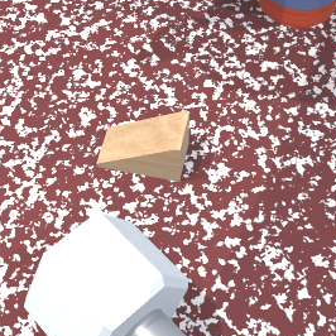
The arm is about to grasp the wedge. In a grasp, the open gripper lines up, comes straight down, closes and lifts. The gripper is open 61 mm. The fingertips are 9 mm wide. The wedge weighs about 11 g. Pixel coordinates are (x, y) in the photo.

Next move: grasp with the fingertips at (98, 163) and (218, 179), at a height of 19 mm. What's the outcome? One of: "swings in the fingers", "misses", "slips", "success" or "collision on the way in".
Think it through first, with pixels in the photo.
Way in: clear.
Between the pads: nothing. They close 3 mm to the side of it.
Answer: misses
